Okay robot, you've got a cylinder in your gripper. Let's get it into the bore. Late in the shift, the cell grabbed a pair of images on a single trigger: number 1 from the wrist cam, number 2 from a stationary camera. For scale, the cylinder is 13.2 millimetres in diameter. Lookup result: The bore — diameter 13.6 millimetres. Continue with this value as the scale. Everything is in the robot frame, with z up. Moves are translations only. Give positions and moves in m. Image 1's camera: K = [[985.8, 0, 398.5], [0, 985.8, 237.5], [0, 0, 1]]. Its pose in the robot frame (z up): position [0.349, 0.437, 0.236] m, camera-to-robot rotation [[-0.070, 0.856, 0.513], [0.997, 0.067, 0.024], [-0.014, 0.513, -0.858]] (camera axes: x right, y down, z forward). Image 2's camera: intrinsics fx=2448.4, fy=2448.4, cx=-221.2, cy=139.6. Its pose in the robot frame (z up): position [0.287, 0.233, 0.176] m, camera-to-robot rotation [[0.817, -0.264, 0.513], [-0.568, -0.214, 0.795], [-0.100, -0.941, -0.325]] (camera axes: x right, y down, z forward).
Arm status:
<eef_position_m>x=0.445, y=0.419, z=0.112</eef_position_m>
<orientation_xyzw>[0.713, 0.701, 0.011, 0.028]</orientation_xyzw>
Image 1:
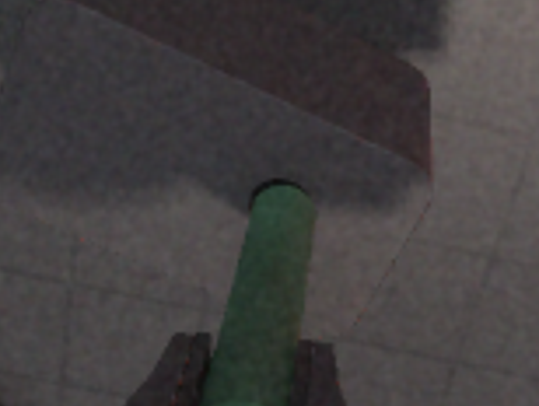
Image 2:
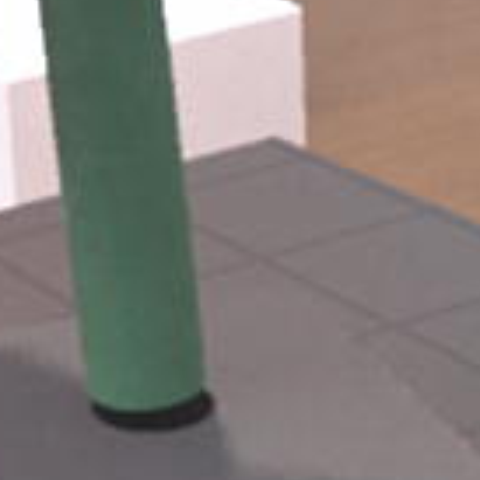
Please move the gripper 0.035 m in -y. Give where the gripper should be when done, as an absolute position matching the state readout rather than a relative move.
x=0.445, y=0.384, z=0.112
